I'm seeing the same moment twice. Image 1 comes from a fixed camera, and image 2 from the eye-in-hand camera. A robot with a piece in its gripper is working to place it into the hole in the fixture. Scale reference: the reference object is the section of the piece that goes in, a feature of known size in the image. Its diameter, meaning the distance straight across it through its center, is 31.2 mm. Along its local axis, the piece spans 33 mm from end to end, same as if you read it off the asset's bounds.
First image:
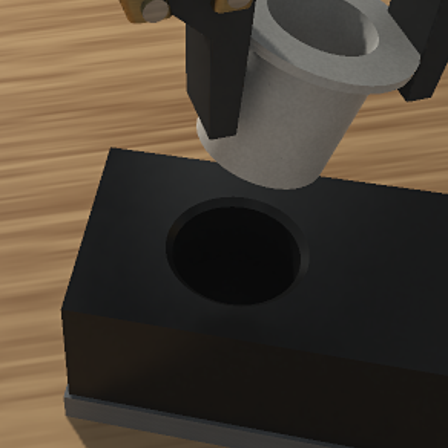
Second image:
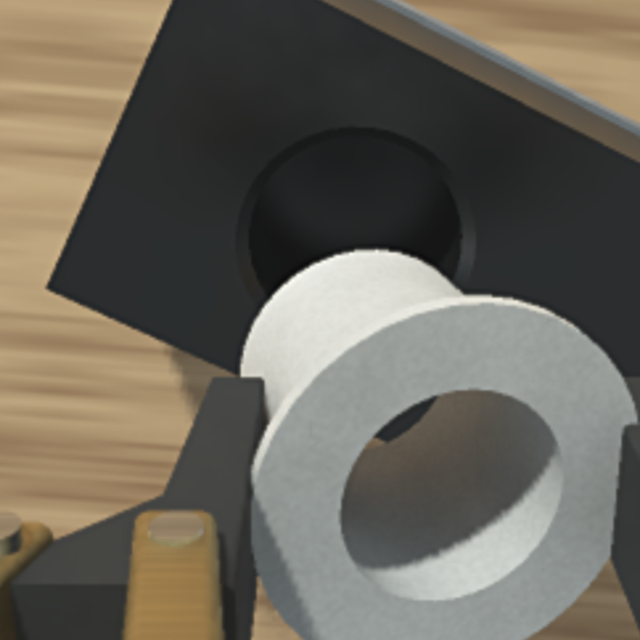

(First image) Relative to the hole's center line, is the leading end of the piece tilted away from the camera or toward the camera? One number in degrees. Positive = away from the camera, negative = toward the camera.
-7
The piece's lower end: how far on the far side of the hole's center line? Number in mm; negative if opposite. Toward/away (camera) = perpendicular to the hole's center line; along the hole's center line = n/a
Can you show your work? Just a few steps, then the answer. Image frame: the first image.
The first image: leading end at (260, 141), hole at (236, 249)
The second image: leading end at (360, 366), hole at (355, 245)
Let g be the gap along the axis, d the offset away from the first image's camera, and s the offset to the right in the first image
s ≈ 1.0 mm
In the first image it looks 25.4 mm out along the axis: 0.64 g + 0.76 d = 25.4
In the second image it looks 15.4 mm out along the axis: 0.32 g - 0.82 d + 0.48 s = 15.4
Solving: g = 41.9 mm, d = -1.9 mm
So: -1.9
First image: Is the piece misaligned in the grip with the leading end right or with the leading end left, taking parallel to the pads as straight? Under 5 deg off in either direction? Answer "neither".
Left
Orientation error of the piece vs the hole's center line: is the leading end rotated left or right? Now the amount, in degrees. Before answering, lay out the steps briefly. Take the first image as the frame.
Leading end at (260, 141)
30 mm back along its center line: (317, 31)
If it were straight, that would be at (280, 32)
The difference has a component of 36.3 px right
At about 5.0 px/mm, that's 36.3 / 5.0 = 7.3 mm
Its tail end leans asin(7.3 / 30) = 14° that way, so its leading end points left
So: Left, 14 deg
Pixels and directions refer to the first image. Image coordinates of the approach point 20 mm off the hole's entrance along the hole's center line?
(245, 199)
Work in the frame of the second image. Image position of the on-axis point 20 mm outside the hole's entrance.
(358, 288)
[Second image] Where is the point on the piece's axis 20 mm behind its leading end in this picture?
(412, 439)
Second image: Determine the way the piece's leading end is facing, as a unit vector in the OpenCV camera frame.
[-0.27, -0.32, 0.91]
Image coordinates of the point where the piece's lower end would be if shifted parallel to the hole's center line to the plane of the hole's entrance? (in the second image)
(354, 258)
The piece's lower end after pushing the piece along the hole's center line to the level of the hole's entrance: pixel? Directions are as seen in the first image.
(239, 255)
